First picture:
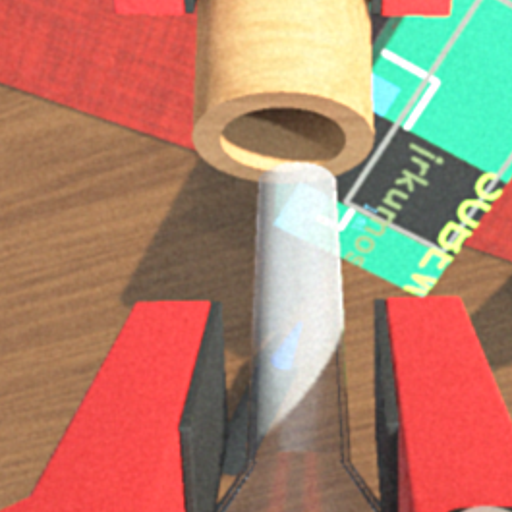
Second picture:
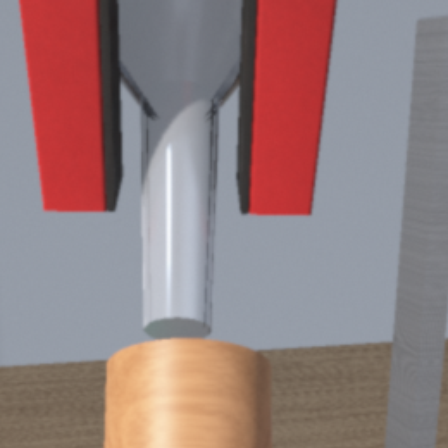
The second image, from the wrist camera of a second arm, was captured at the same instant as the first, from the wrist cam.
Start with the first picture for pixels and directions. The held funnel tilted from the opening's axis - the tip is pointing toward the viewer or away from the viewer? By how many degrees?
0 deg
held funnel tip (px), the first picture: [297, 181]
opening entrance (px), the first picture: [283, 140]
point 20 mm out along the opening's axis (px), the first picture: [283, 292]
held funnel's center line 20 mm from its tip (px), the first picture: [298, 338]
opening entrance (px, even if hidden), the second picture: [189, 368]
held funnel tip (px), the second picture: [177, 330]
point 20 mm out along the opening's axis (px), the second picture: [190, 231]
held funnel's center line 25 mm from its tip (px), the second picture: [179, 164]
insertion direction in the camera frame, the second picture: [0.00, 0.97, -0.25]
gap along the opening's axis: 0.0055 m
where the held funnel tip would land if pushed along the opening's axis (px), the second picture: [177, 368]
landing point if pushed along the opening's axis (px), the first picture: [296, 141]

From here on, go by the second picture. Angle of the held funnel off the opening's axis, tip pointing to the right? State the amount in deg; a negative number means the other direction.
0
